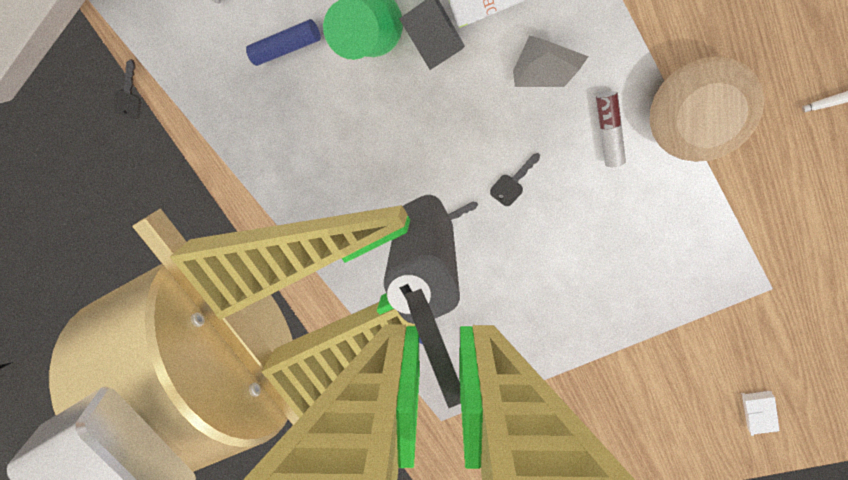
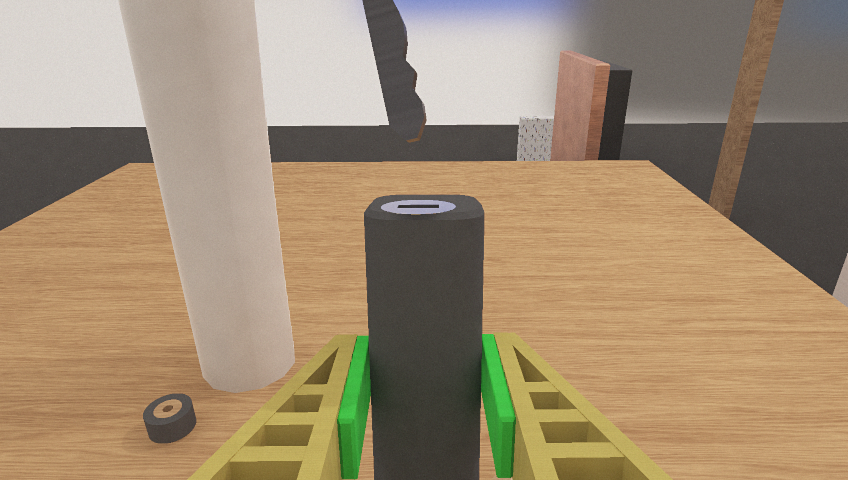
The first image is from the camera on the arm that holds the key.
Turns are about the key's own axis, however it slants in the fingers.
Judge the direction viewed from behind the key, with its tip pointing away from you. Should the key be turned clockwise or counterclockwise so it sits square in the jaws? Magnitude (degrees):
Clockwise, 21 degrees
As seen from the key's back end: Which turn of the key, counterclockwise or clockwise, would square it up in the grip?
Clockwise
